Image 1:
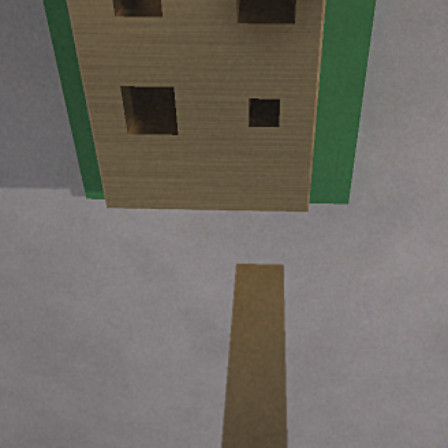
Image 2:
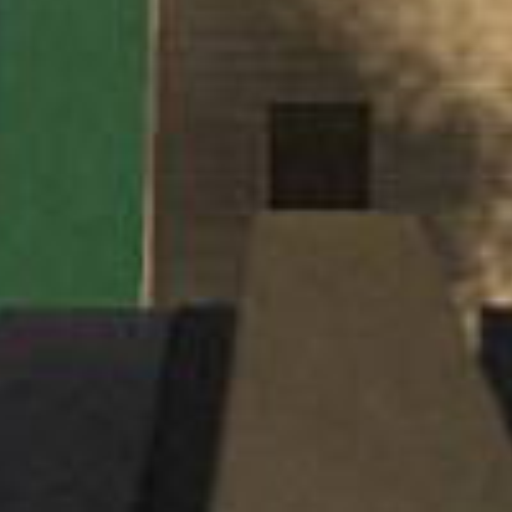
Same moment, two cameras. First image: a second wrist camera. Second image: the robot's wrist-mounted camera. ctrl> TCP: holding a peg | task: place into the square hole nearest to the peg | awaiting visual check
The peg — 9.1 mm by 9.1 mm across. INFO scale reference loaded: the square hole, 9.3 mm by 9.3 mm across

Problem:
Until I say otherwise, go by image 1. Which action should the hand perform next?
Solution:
It's lined up and straight, so slide it straight in.
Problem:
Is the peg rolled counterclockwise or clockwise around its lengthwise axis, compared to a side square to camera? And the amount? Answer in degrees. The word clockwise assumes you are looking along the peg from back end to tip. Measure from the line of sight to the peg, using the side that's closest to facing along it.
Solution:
1° counterclockwise
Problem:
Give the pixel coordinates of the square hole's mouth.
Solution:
(264, 113)
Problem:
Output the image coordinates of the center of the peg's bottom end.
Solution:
(259, 281)
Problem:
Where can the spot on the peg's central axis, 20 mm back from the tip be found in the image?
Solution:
(257, 364)
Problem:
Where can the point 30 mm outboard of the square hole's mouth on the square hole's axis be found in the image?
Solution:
(262, 166)
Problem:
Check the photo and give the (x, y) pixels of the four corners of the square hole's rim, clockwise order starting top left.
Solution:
(248, 98), (280, 99), (279, 127), (248, 126)
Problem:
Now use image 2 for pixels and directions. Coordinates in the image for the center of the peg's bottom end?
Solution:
(334, 297)
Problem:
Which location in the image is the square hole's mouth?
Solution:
(319, 156)
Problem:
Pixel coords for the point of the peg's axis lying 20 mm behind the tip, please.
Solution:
(342, 372)
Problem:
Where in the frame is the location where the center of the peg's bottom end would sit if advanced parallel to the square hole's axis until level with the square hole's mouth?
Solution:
(320, 157)
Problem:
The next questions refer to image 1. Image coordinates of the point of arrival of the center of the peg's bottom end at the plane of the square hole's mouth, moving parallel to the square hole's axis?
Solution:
(264, 112)
